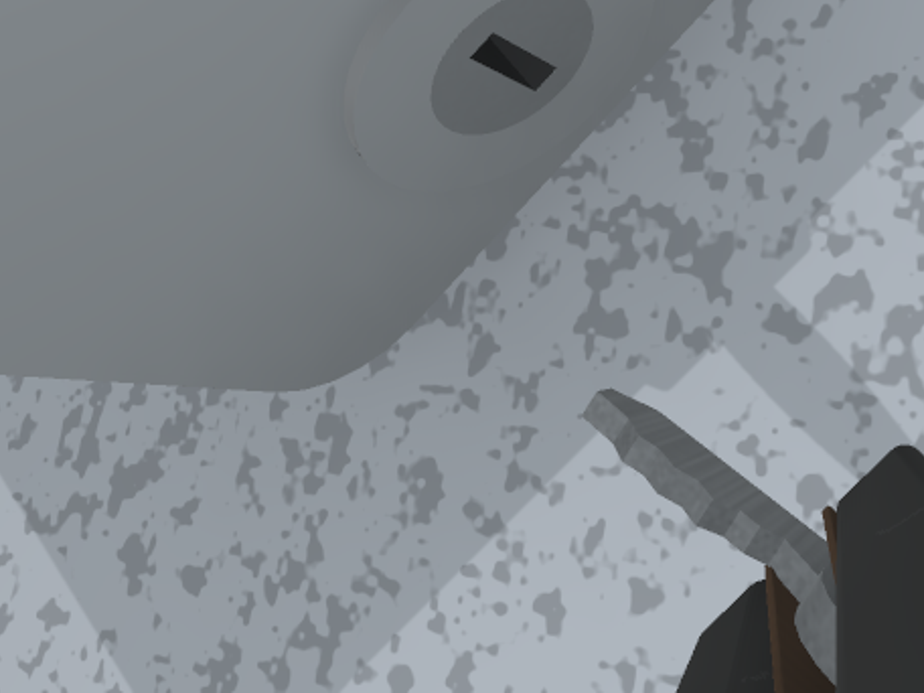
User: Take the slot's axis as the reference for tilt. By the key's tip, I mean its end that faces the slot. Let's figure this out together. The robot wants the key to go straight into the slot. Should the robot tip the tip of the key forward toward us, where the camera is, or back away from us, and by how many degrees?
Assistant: Back away from us, 7 degrees.

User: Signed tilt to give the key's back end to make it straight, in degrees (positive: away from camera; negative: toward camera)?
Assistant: -7°

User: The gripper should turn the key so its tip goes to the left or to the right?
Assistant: So the tip goes to the right.

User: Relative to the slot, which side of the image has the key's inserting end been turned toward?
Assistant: Left

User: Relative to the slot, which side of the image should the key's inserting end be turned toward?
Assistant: Right

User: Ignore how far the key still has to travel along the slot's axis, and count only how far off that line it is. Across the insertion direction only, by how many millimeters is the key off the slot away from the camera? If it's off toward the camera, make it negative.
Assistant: +3.4 mm

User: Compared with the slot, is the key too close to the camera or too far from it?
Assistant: Too far

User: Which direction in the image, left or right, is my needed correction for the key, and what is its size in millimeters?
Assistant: Right, 10.8 mm

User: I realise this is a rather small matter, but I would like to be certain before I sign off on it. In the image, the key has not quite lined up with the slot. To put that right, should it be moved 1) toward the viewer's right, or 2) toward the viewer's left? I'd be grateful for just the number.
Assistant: 1

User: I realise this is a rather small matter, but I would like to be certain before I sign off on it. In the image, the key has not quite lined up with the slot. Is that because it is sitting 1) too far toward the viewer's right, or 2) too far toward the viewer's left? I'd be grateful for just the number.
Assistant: 2
